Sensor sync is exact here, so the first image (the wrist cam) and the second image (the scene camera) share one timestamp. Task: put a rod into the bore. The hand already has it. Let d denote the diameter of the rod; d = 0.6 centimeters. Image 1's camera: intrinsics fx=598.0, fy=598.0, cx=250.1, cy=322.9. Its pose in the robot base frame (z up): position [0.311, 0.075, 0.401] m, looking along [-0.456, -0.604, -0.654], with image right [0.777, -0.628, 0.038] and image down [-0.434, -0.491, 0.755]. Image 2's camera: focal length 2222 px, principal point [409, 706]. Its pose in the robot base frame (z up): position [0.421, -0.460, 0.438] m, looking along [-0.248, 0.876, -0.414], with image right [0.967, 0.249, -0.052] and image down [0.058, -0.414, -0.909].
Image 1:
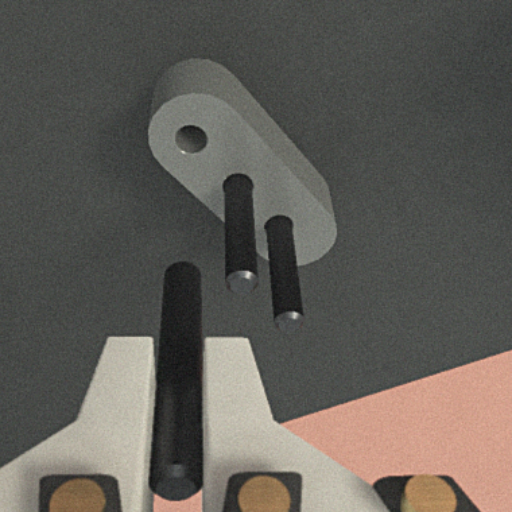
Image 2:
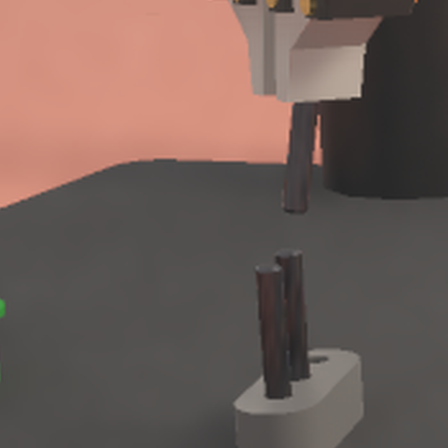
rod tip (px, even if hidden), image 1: [182, 274]
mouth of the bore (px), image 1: [191, 140]
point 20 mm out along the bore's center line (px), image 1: [188, 203]
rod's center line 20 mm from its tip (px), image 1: [180, 355]
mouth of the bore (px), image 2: [315, 359]
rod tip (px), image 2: [294, 212]
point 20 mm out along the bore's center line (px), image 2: [309, 275]
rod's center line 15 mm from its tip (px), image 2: [301, 146]
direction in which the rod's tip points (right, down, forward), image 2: [-0.12, 0.94, 0.33]
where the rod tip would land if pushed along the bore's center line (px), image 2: [305, 361]
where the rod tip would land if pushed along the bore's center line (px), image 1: [189, 151]

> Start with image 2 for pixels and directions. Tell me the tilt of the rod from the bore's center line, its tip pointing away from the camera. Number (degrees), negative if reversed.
-5

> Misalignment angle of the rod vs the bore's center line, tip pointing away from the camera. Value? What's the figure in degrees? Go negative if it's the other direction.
-5

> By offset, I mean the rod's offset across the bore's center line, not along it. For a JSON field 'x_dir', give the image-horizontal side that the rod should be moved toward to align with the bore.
right

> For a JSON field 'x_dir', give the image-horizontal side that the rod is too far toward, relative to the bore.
left

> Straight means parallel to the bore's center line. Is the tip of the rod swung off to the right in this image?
No.

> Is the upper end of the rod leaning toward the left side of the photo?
No

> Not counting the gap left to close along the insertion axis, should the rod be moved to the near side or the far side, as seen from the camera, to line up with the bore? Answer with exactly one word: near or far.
far

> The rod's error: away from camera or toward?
Toward the camera.
